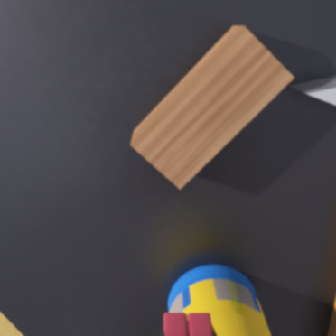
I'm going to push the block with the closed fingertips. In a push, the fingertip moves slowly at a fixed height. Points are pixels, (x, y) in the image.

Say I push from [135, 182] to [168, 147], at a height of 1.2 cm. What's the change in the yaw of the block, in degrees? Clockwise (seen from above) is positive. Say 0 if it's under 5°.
0
